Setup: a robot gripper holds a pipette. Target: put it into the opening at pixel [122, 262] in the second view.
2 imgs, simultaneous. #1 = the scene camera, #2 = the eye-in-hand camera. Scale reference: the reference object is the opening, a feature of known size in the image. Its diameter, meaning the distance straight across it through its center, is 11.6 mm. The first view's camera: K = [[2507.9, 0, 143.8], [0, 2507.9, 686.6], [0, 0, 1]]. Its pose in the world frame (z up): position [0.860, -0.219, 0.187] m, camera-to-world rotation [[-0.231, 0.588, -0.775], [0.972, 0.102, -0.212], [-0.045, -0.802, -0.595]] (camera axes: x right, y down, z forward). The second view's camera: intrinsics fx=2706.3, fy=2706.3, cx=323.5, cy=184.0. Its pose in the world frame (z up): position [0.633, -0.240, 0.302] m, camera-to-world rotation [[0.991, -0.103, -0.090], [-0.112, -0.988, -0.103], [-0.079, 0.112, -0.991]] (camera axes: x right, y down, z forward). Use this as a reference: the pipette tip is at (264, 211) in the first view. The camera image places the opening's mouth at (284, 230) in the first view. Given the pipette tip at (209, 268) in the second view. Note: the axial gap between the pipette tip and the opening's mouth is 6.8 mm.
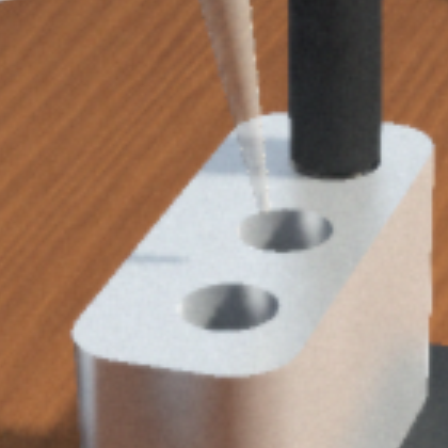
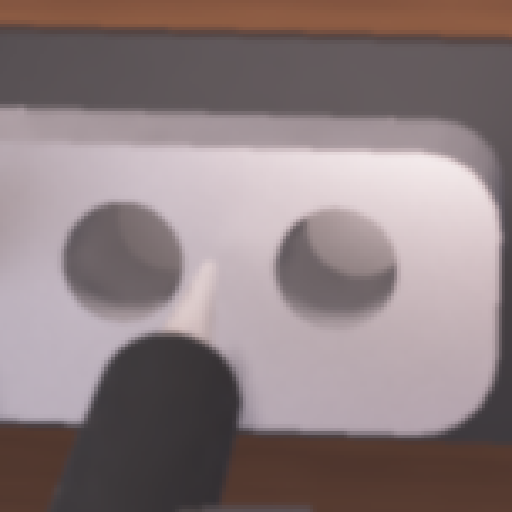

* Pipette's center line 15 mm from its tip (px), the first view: (241, 89)
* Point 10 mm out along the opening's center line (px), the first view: (283, 152)
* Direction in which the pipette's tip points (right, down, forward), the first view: [0.20, 0.80, 0.56]
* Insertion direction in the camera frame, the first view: [0.05, 0.80, 0.60]
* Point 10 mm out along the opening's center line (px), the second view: (106, 277)
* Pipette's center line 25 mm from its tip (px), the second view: (182, 357)
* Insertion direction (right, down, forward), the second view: [0.08, -0.11, 0.99]
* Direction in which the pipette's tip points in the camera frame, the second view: [0.05, -0.26, 0.96]
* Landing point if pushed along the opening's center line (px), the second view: (218, 258)
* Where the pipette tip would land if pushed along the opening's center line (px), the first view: (265, 264)

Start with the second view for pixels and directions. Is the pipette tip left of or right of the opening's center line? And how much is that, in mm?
9.1 mm right

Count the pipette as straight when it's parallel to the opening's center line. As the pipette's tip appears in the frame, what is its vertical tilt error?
Tip tilted up

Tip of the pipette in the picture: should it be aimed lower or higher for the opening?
lower

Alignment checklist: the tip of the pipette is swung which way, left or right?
left

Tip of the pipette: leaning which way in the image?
Left
